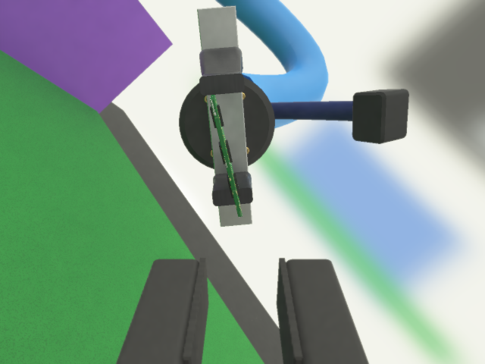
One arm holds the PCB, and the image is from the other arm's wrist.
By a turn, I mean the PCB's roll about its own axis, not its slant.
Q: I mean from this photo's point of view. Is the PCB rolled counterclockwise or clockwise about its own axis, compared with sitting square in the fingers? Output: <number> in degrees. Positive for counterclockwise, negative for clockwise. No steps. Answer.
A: +7.9
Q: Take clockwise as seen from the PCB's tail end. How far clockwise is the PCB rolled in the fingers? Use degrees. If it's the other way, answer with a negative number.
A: +7.9
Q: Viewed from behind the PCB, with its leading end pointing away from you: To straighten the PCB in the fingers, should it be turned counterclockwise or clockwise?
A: counterclockwise
